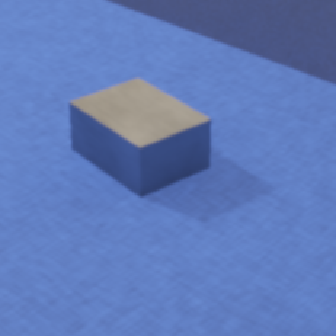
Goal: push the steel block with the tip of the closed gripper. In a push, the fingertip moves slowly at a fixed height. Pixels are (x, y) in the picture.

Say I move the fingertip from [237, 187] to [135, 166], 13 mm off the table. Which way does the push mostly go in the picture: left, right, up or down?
left

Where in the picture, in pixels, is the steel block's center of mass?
[139, 134]

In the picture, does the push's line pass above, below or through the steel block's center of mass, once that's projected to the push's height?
Below it

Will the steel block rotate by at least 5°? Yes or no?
Yes
